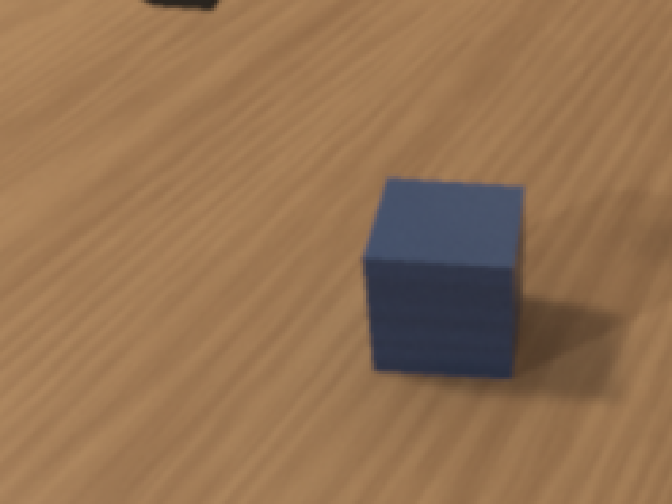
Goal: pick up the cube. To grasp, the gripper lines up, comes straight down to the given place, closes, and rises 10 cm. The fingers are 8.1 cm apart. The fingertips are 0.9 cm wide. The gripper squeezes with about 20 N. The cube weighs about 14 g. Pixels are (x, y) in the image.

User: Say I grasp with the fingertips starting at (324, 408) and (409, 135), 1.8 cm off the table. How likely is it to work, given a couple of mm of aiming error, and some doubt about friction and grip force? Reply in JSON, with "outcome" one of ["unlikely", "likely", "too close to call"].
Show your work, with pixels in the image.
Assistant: Way in: clear.
The fingers overlap it by 0.7 cm from their tips.
Width at the pads: 2.4 cm
Once gripped, the pads press on it head-on.
Weight: about 14 g
Center of mass: (449, 278), 1.2 cm horizontally from the middle of where it's gripped
The pads can hold that.
Answer: {"outcome": "likely"}
